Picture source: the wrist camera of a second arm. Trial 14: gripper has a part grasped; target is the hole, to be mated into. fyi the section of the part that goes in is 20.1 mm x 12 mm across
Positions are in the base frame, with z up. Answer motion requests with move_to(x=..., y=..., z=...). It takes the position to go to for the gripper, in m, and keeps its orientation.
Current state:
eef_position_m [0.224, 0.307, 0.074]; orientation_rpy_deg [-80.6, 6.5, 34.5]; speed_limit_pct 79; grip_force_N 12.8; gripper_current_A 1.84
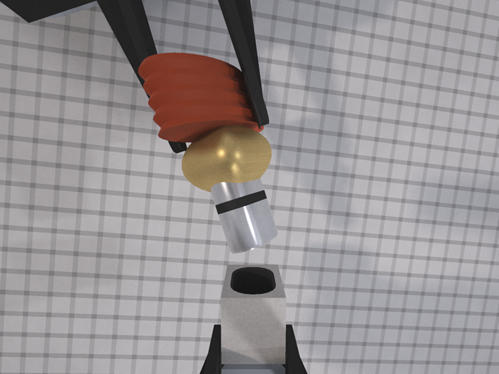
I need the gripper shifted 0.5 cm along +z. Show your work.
Now at [0.224, 0.307, 0.074]
Move by [0.000, 0.000, 0.005]
x: 0.224 + 0.000 = 0.224
y: 0.307 + 0.000 = 0.307
z: 0.074 + 0.005 = 0.079
Answer: move_to(x=0.224, y=0.307, z=0.079)
